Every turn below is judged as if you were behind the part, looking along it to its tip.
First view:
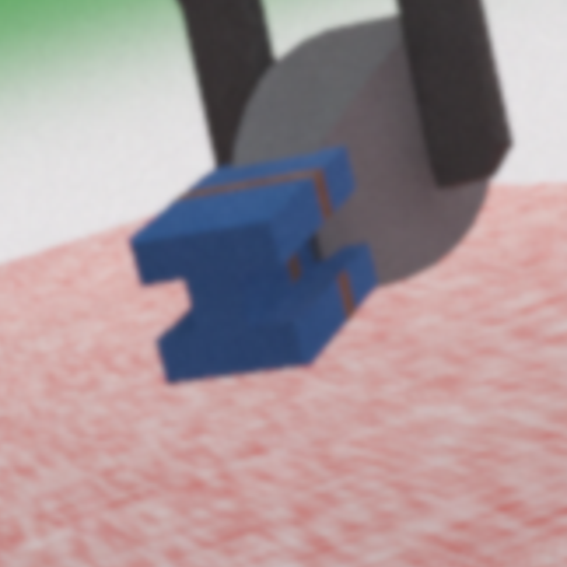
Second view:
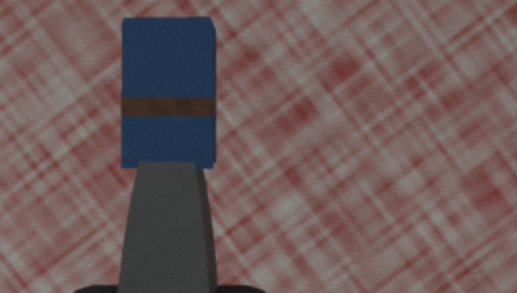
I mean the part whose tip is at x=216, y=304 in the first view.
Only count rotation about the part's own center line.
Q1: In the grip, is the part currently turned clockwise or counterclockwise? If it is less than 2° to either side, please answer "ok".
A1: counterclockwise
